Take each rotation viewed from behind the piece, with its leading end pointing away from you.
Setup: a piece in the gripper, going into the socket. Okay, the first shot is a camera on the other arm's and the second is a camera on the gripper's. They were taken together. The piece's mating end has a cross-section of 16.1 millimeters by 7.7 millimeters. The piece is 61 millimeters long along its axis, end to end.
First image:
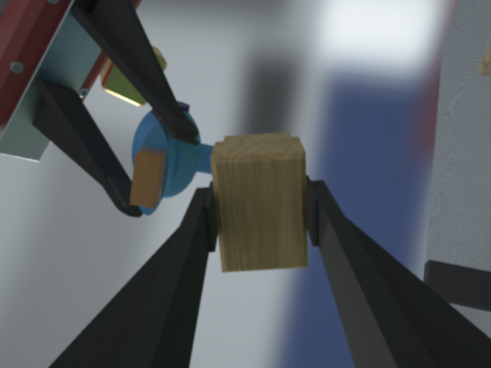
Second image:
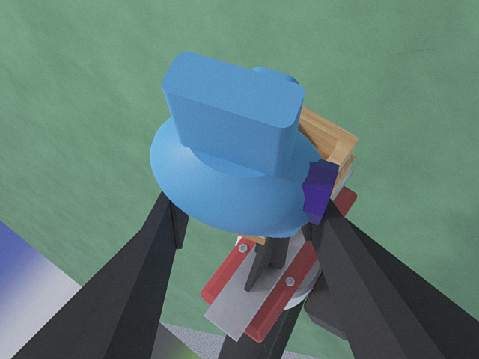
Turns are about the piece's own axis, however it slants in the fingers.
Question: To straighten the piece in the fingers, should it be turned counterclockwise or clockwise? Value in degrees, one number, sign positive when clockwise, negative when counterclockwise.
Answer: -25

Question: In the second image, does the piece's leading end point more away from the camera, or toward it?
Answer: away

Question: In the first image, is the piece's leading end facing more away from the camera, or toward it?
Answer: toward

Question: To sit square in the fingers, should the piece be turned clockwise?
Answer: no
